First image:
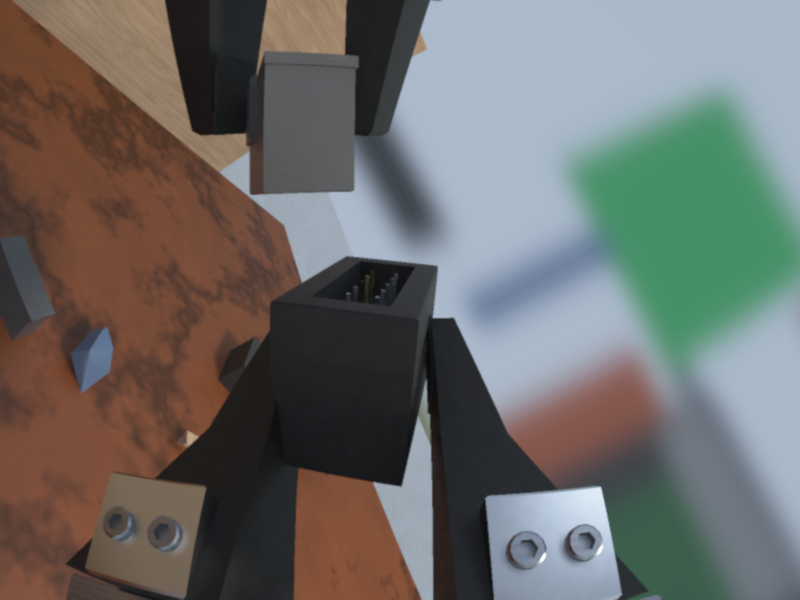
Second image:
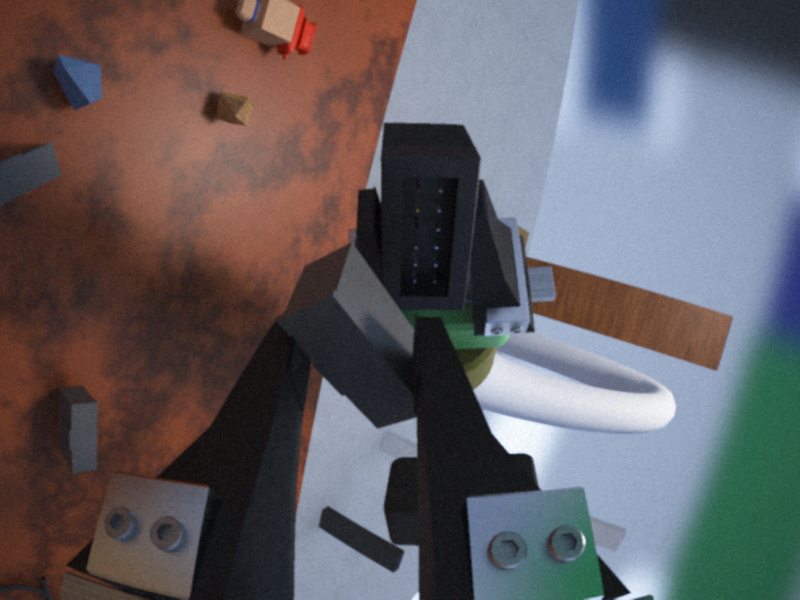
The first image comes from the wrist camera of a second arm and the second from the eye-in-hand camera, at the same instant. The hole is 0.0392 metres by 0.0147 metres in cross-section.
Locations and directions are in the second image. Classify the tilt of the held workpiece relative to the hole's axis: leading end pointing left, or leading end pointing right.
Right
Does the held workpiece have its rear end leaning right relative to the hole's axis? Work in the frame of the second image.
No
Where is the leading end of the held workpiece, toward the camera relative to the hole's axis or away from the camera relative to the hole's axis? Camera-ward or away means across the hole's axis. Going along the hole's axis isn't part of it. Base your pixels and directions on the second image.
Away
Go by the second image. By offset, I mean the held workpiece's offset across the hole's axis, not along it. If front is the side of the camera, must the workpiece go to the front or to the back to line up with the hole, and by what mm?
To the front, 10.0 mm.
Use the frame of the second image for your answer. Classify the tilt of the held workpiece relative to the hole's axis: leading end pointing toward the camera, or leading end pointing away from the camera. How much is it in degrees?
Away, 1°
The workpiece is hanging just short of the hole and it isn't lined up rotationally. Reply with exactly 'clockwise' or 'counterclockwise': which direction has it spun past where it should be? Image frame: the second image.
counterclockwise
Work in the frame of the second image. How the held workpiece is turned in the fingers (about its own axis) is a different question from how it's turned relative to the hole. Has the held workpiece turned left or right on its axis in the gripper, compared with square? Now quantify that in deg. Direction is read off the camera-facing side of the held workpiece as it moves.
Left, 31°
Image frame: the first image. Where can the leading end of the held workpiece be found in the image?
(291, 193)
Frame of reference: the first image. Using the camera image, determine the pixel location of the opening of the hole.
(372, 278)
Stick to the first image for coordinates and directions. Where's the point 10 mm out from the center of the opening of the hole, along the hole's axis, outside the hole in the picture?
(375, 233)
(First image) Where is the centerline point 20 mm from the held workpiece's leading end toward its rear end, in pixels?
(292, 94)
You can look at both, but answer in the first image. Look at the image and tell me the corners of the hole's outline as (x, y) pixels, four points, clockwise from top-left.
(310, 296), (360, 260), (415, 266), (391, 306)
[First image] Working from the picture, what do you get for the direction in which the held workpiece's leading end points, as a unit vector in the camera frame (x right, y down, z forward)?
[-0.01, 0.97, 0.24]
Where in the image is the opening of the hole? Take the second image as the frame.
(427, 241)
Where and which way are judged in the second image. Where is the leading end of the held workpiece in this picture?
(369, 309)
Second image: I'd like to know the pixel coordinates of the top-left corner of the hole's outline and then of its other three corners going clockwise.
(402, 176), (458, 178), (447, 296), (400, 296)
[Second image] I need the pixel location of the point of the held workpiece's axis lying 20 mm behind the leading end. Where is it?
(359, 364)
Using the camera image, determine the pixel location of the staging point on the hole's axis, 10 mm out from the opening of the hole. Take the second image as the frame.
(429, 260)
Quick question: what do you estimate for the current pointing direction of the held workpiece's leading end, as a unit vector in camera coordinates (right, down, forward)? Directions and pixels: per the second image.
[0.07, -0.60, 0.79]
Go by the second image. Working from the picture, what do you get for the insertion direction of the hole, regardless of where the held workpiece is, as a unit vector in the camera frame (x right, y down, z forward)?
[-0.01, -0.62, 0.79]
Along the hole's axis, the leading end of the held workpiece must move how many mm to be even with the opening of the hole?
17.9 mm
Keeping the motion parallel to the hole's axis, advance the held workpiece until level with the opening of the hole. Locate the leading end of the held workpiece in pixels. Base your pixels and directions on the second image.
(372, 271)
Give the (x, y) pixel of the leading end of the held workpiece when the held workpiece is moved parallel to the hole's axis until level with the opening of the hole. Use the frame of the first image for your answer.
(288, 281)
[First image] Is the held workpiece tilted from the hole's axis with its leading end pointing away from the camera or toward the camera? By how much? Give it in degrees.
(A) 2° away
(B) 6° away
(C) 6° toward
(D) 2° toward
D
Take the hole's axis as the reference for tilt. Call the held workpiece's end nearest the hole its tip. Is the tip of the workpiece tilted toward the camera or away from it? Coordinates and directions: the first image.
toward
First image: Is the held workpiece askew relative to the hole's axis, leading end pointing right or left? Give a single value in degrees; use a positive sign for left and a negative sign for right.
-4
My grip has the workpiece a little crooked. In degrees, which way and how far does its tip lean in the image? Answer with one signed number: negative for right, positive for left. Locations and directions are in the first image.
-4°
